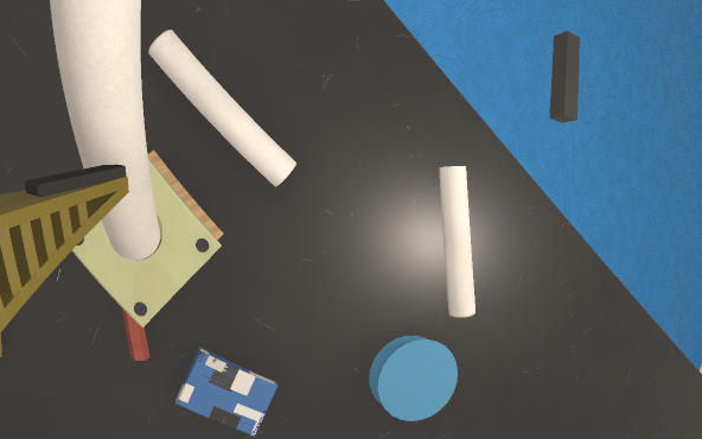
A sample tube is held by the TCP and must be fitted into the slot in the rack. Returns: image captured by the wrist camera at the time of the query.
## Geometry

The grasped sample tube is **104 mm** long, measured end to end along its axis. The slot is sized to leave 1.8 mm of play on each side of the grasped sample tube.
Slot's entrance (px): [134, 229]
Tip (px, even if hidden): [134, 235]
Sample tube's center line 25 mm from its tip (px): [123, 196]
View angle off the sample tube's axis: 27.3°
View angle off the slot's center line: 7.8°
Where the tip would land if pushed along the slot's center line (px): [138, 231]
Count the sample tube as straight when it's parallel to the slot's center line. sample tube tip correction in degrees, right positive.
-4.3
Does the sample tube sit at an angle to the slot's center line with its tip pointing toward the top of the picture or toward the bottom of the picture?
Down
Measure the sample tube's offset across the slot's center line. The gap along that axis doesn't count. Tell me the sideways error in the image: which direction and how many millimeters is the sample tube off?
Right, 2 mm
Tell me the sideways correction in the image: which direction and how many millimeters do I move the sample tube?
Left, 2 mm
